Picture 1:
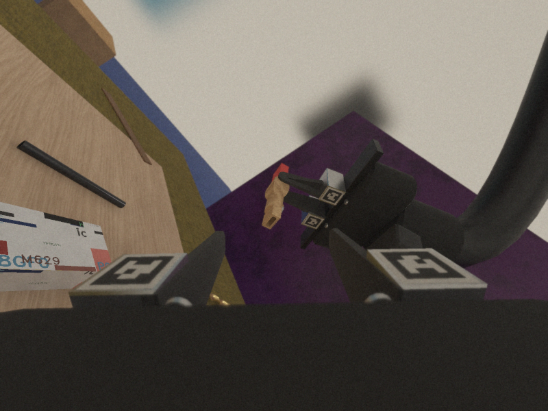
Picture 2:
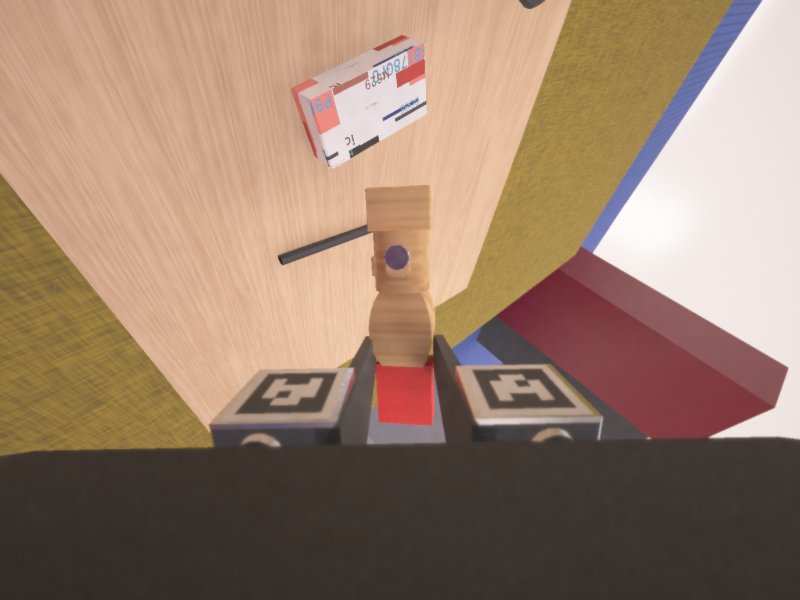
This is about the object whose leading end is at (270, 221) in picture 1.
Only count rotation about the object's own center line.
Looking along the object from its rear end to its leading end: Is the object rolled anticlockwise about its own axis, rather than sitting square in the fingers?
yes

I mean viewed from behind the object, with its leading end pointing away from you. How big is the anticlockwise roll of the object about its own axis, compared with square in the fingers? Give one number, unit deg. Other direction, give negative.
9.5

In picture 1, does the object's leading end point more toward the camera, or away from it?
toward

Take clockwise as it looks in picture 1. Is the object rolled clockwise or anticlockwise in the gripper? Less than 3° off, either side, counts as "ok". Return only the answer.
clockwise

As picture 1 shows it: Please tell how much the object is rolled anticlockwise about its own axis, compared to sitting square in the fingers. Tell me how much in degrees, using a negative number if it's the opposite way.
-9.5
